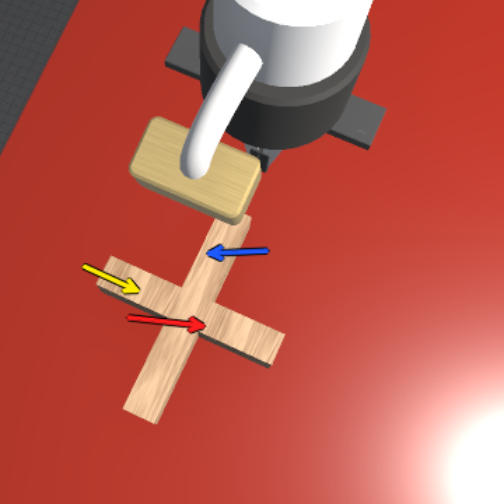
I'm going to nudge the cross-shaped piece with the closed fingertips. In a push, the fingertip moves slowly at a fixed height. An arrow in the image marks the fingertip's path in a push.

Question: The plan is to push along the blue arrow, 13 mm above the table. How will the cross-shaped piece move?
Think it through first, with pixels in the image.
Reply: The push goes from (266, 250) to (210, 253).
In the image, it goes mostly left.
The center of mass is at (190, 312).
The push's line passes above the center of mass.
Pushing left, above the center of mass, turns it counterclockwise.
Answer: It slides, and turns counterclockwise by about 15° (seen from above).
